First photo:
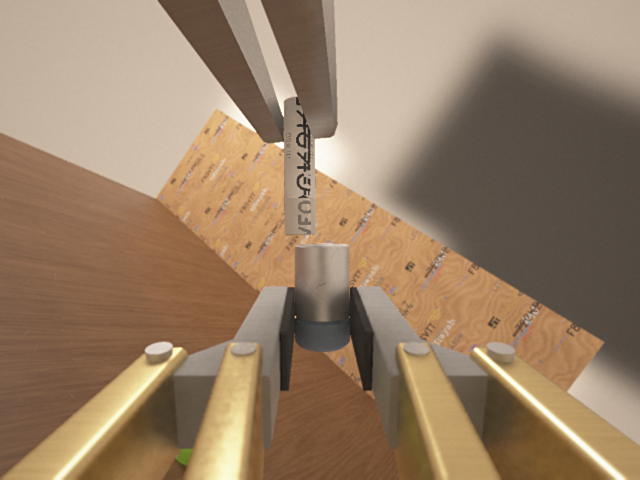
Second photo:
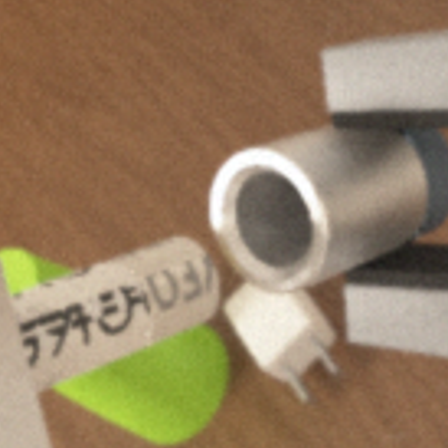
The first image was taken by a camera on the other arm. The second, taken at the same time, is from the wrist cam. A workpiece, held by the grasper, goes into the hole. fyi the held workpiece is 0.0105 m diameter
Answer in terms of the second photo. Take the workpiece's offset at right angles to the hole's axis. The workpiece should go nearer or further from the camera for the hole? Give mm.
Nearer, 12.1 mm.
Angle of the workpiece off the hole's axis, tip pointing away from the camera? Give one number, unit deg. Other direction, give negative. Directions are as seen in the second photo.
0
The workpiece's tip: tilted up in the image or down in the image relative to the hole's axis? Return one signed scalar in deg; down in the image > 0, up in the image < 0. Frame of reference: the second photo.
0
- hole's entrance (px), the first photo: [321, 244]
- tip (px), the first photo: [300, 235]
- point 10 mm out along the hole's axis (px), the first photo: [321, 211]
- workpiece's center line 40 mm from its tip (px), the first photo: [299, 113]
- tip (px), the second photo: [188, 280]
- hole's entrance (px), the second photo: [265, 222]
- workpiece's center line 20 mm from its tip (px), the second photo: [63, 328]
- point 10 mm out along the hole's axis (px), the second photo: [207, 243]
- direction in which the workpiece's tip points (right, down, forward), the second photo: [0.78, -0.31, 0.54]
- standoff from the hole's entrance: 2.8 mm
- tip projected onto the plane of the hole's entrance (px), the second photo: [203, 274]
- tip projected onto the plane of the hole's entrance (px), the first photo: [300, 243]
